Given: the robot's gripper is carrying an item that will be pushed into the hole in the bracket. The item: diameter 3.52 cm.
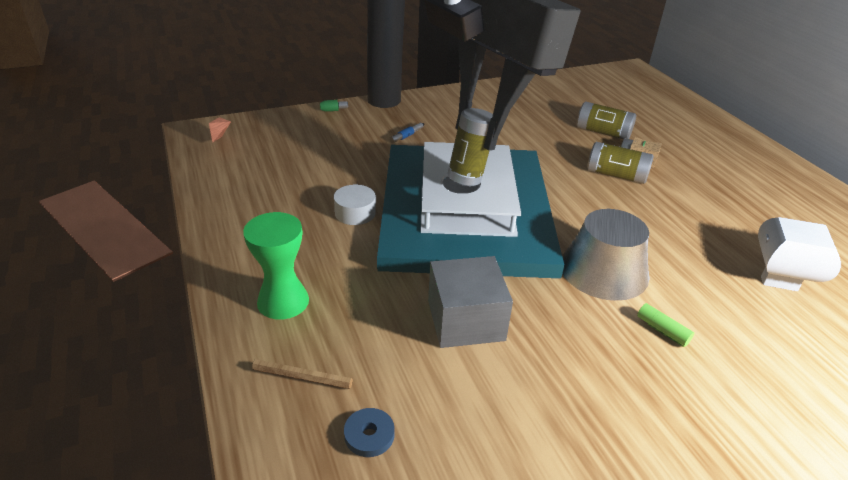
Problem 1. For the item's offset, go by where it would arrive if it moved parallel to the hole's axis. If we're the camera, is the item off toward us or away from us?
toward us
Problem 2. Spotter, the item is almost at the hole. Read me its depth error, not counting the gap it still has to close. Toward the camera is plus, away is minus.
+4.0 mm
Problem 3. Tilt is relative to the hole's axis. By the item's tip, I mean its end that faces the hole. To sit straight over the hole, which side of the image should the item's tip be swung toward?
Right
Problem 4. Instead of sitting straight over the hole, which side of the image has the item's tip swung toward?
Left
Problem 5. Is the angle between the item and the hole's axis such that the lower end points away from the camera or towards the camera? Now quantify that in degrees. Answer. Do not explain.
Towards, 6.9°
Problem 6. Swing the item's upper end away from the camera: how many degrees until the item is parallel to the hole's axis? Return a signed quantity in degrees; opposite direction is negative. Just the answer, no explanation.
-6.9
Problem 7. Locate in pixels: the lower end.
(464, 178)
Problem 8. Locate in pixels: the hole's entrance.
(460, 182)
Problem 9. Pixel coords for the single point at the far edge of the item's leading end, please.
(464, 172)
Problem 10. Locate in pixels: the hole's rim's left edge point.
(442, 180)
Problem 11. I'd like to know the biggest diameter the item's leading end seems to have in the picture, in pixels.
31 px
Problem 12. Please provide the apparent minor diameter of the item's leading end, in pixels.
13 px
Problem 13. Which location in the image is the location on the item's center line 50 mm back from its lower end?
(475, 133)
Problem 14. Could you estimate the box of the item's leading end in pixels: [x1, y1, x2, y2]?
[449, 171, 479, 186]
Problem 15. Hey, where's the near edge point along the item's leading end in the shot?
(463, 185)
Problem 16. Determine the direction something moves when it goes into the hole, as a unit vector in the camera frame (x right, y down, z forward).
[-0.04, 0.78, 0.62]
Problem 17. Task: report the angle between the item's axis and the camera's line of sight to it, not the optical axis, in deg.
64.7°
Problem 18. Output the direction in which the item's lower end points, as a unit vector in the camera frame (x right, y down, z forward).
[-0.18, 0.83, 0.52]
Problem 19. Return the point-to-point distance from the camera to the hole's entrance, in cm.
63.6 cm
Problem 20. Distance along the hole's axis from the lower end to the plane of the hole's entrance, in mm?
7.3 mm
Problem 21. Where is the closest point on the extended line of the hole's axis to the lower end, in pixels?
(461, 176)
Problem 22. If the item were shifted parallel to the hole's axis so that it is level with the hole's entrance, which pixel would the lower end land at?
(463, 184)
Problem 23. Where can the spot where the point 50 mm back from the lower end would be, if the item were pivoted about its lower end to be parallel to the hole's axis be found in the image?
(468, 134)
